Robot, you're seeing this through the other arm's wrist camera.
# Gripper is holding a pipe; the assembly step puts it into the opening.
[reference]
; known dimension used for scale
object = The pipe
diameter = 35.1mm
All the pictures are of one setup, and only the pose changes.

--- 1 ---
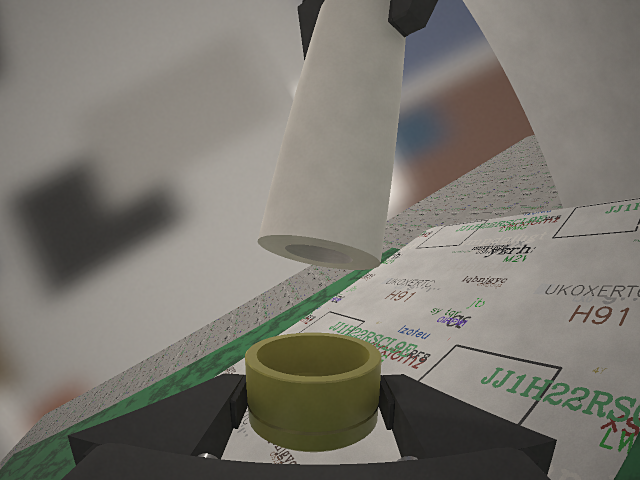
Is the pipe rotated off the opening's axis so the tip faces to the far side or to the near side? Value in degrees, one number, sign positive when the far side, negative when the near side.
-18

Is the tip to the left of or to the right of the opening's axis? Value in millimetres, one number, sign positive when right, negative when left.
1.5
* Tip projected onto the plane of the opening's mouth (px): [317, 360]

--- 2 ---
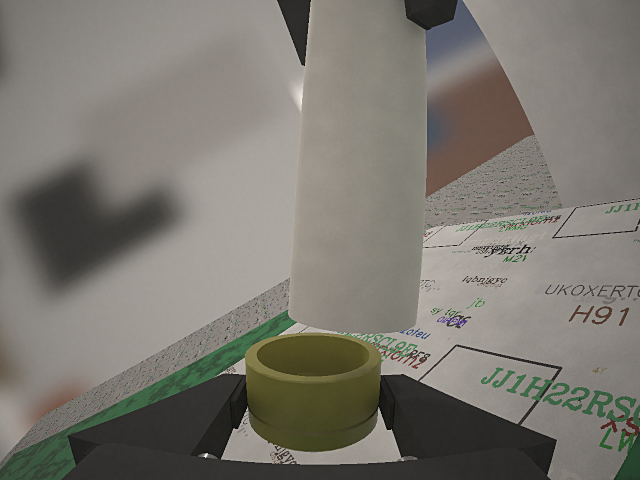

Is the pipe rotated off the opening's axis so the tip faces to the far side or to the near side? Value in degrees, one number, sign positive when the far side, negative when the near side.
-3

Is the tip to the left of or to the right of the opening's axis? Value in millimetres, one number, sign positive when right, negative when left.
11.3
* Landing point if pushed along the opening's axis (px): [350, 367]

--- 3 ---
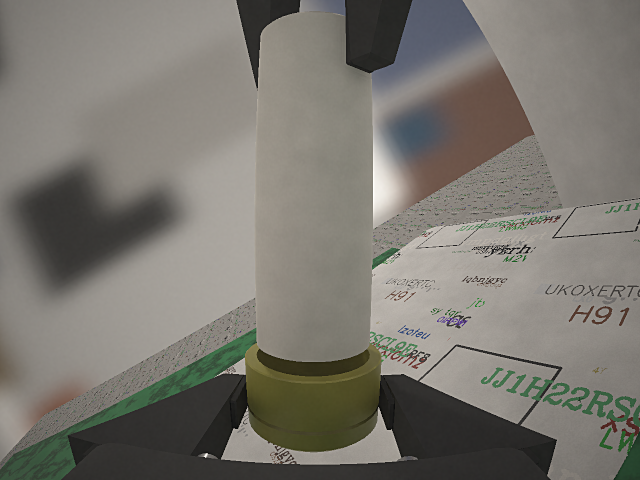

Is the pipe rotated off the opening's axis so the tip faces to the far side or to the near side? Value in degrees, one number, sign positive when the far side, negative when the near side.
0

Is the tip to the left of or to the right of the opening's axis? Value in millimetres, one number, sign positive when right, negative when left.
0.0
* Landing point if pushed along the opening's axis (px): [313, 353]

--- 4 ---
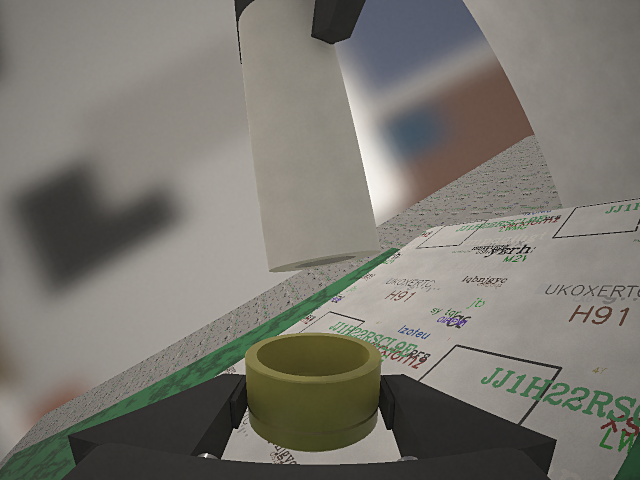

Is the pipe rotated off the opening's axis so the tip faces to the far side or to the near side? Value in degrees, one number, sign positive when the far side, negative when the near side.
-12

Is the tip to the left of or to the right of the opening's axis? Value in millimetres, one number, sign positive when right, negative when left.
3.5
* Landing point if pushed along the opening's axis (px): [324, 349]

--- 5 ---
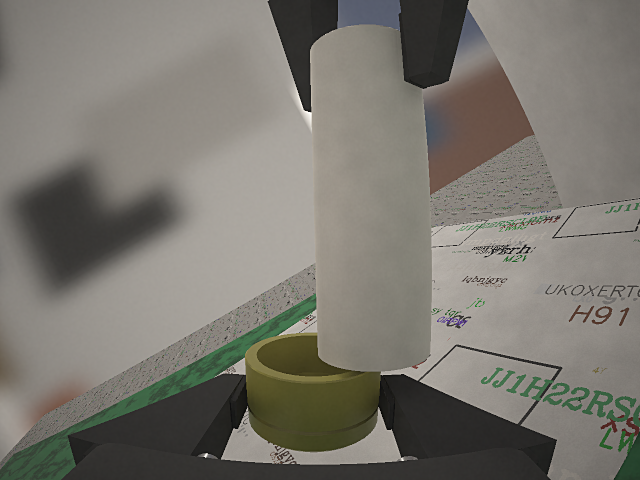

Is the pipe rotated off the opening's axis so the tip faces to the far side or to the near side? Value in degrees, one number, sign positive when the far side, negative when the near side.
-2

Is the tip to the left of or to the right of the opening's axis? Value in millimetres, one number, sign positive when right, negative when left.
19.0
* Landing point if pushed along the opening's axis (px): [373, 354]

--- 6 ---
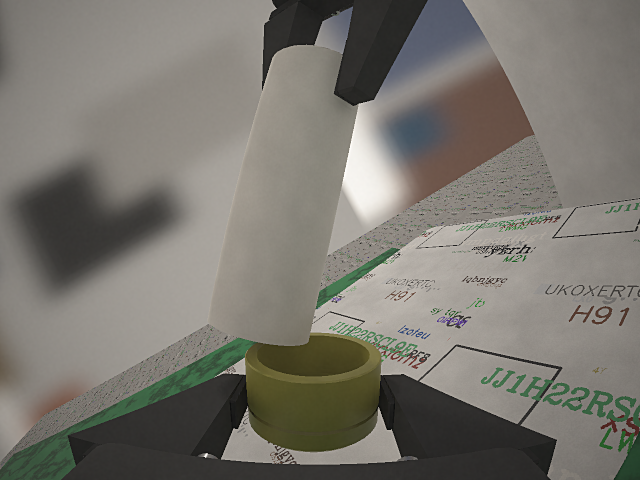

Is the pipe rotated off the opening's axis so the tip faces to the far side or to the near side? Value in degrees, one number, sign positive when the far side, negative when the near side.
-6

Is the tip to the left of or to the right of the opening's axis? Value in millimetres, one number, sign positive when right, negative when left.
-17.9
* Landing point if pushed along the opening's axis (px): [258, 341]

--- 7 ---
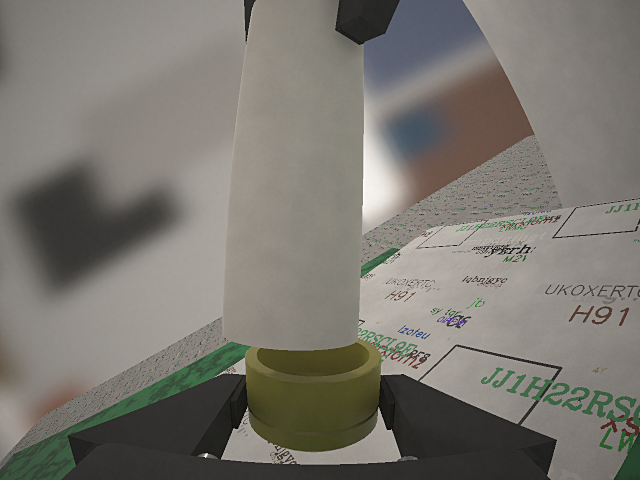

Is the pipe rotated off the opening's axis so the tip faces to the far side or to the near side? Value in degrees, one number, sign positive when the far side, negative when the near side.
-8

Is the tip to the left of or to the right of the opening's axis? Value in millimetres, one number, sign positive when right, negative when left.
-6.5
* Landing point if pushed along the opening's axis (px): [290, 376]

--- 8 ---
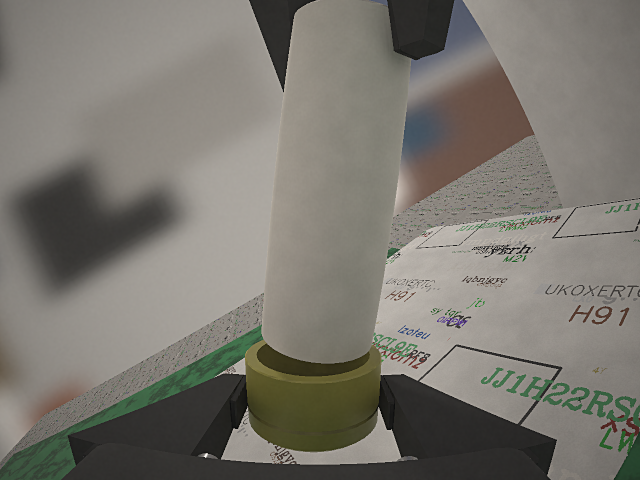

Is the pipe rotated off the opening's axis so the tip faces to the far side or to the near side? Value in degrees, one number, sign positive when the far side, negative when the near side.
8

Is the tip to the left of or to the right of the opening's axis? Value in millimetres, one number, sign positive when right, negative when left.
1.2
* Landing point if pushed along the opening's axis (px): [316, 350]
